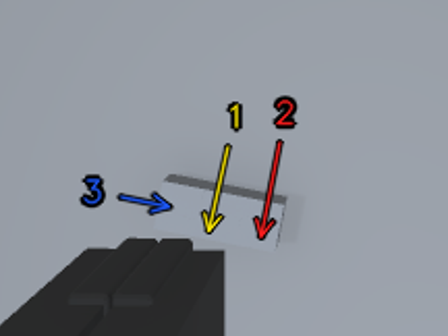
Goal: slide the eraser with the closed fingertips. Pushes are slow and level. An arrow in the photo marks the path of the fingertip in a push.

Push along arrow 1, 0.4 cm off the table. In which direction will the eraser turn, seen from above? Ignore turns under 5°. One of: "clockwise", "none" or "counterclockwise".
counterclockwise
